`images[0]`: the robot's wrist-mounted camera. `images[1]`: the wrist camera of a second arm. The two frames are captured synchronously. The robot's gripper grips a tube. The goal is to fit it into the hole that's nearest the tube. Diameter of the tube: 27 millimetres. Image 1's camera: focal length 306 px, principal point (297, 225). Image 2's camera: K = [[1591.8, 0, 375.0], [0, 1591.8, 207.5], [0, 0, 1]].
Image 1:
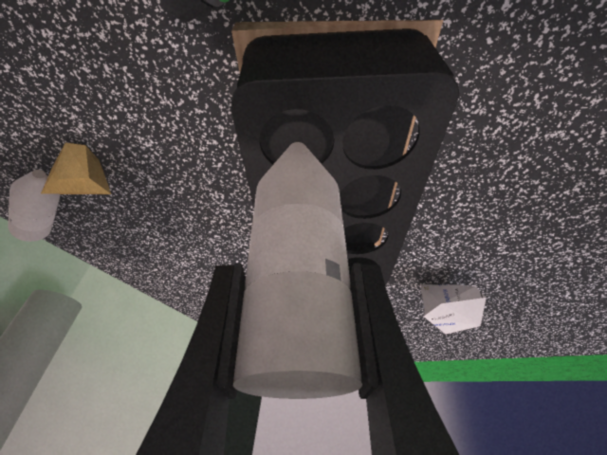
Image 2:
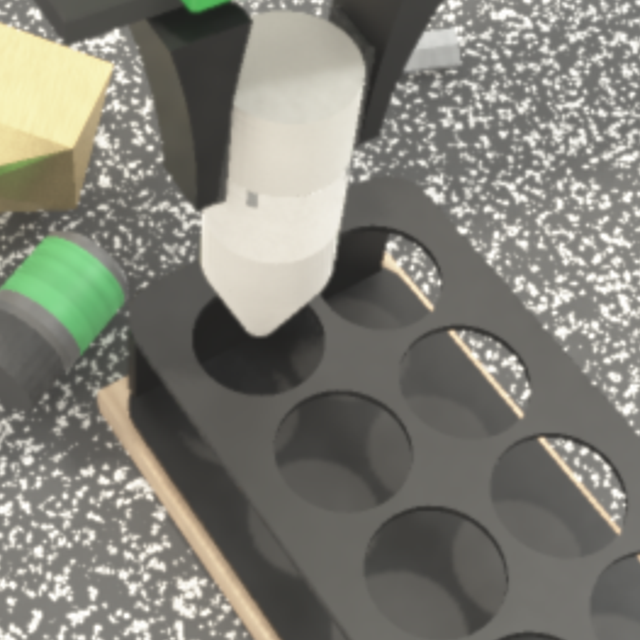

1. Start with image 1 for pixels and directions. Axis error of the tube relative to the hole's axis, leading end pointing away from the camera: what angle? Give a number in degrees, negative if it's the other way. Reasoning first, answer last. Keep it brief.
Leading end at (297, 149)
50 mm back along its center line: (297, 263)
If it were straight, that would be at (297, 262)
The difference has a component of 0.3 px farther from the camera
At about 1.94 px/mm, that's 0.3 / 1.94 = 0.2 mm
Its back end leans asin(0.2 / 50) = 0° that way
Answer: 0
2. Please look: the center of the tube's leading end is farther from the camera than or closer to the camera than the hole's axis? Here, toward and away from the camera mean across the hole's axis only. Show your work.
Image 1: leading end at (297, 149), hole at (296, 143)
Image 2: leading end at (259, 322), hole at (258, 338)
Let g be the gap along the axis, d the offset away from image 1's camera, and s the offset to the right in image 1
s ≈ 0.3 mm
In image 1 it looks 2.2 mm out along the axis: 0.59 g + 0.81 d = 2.2
In image 2 it looks 3.4 mm out along the axis: 0.55 g - 0.68 d + 0.48 s = 3.4
Solving: g = 4.9 mm, d = -0.8 mm
Answer: closer
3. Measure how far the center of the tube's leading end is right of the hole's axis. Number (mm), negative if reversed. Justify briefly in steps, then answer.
Leading end at (297, 149), hole at (296, 143)
Gap along the axis ≈ 4.9 mm
Pushed straight in, it lands at (297, 141)
Its miss has a component of 0.8 px right
Scale that way ≈ 2.58 px/mm
Offset = 0.8 / 2.58 = 0.3 mm
Answer: +0.3
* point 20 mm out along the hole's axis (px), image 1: (296, 178)
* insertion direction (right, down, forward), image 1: [0.00, -0.78, 0.63]
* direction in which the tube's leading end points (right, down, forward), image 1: [0.00, -0.78, 0.63]
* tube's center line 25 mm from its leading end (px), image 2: (267, 253)
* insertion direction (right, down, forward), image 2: [-0.12, 0.62, 0.78]
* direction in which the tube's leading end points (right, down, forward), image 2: [-0.12, 0.61, 0.78]
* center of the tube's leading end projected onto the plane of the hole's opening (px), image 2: (258, 335)
